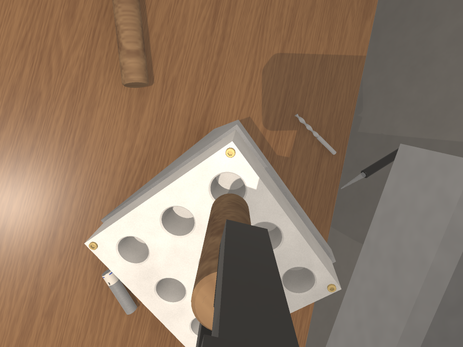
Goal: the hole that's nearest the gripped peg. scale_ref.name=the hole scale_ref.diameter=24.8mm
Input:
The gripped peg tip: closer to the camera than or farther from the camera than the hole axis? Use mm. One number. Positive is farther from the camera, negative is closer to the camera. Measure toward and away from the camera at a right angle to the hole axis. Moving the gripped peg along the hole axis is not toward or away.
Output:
0.0
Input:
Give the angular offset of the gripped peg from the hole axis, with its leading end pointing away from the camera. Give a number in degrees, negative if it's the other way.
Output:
9
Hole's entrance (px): [227, 190]
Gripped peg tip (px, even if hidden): [230, 210]
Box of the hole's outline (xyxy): [210, 173, 245, 205]
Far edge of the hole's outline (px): [224, 205]
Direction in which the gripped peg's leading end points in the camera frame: [0.01, -0.21, 0.98]
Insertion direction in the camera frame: [0.08, -0.35, 0.93]
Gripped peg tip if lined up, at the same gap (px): [223, 209]
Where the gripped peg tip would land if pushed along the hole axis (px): [233, 191]
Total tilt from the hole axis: 9 degrees
